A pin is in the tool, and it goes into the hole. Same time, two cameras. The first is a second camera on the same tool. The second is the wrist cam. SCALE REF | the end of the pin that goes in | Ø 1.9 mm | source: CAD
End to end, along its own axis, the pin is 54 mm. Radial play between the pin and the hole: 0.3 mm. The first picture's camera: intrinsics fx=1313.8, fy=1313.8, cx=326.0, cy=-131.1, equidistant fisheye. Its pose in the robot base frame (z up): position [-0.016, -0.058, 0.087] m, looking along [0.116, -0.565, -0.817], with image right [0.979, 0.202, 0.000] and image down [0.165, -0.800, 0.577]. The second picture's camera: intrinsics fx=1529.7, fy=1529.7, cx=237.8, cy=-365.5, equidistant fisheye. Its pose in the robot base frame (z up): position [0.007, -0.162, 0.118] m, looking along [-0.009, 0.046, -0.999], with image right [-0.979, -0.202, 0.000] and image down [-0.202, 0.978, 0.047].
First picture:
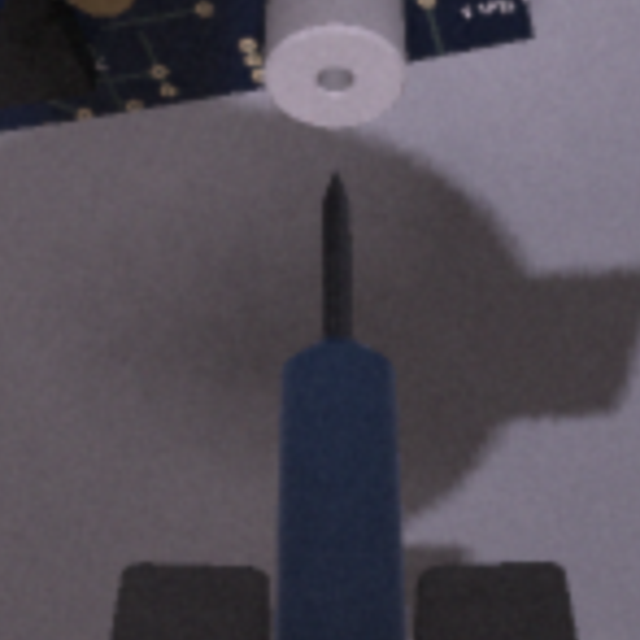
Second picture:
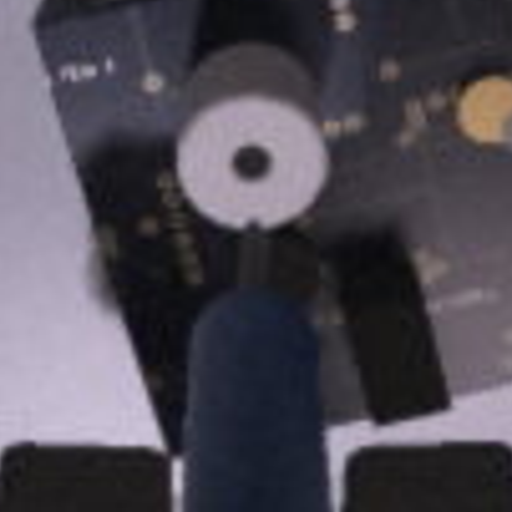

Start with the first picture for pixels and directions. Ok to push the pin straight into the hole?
Yes. It's lined up and straight, so push it straight in.
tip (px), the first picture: (335, 171)
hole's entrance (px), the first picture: (335, 81)
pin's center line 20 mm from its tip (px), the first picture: (338, 432)
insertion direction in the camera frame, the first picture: [0.00, -0.58, 0.82]
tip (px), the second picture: (252, 219)
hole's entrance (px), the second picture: (251, 163)
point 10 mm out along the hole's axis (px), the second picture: (253, 223)
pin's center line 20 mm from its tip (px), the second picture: (255, 378)
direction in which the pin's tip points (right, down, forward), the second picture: [0.00, -0.05, 1.00]
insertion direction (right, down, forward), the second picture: [0.00, -0.05, 1.00]
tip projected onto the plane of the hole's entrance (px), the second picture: (251, 166)
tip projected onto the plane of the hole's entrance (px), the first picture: (335, 79)
